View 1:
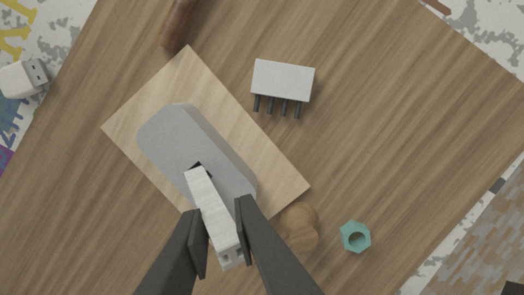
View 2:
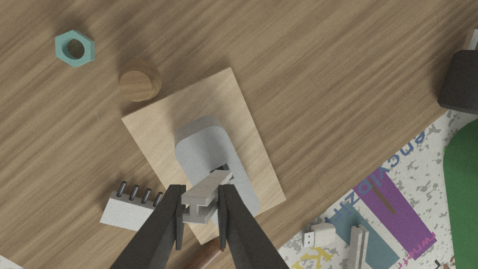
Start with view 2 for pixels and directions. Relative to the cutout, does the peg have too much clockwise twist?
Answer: Yes.

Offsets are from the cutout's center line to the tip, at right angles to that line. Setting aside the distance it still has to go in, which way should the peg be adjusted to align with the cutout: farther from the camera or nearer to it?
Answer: Nearer

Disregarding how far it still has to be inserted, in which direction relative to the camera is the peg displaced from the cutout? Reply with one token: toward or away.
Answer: away

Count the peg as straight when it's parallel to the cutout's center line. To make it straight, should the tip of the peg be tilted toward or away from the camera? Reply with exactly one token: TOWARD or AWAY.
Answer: TOWARD

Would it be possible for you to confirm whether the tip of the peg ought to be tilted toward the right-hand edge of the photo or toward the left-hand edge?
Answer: It ought to be tilted toward the left-hand edge.

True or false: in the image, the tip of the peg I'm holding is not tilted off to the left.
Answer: True

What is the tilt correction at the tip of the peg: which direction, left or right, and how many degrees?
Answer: Left, 14°
